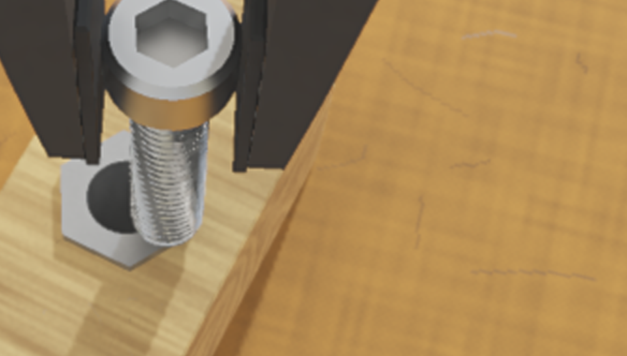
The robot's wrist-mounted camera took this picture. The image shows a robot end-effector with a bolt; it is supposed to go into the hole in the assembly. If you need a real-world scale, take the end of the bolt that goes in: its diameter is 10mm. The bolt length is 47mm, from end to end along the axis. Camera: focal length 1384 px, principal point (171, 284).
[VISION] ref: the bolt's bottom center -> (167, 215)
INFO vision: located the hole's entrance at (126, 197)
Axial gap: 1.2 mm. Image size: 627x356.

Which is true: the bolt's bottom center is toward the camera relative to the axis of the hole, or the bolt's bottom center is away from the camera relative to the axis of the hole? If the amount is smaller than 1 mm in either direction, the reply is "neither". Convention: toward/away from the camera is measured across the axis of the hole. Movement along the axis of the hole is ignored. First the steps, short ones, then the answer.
Bottom at (167, 215), hole at (126, 197)
Gap along the axis ≈ 1.2 mm
Pushed straight in, it lands at (167, 219)
Its miss has a component of 22.2 px toward the camera
Scale that way ≈ 6.51 px/mm
Offset = 22.2 / 6.51 = 3.4 mm
Answer: toward
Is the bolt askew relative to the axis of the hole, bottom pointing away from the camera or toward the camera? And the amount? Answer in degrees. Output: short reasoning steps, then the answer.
Bottom at (167, 215)
30 mm back along its center line: (169, 109)
If it were straight, that would be at (170, 113)
The difference has a component of 3.5 px away from the camera
At about 7.46 px/mm, that's 3.5 / 7.46 = 0.5 mm
Its rear end leans asin(0.5 / 30) = 1° that way, so its bottom points toward the camera
Answer: 1° toward
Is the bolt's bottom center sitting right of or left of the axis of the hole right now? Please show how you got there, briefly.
Bottom at (167, 215), hole at (126, 197)
Gap along the axis ≈ 1.2 mm
Pushed straight in, it lands at (167, 219)
Its miss has a component of 40.5 px right
Scale that way ≈ 7.12 px/mm
Offset = 40.5 / 7.12 = 5.7 mm
Answer: right
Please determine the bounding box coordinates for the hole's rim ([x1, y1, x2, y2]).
[86, 160, 166, 234]
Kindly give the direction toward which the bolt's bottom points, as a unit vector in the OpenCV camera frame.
[-0.01, 0.37, 0.93]
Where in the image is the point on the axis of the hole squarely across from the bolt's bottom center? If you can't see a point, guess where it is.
(126, 193)
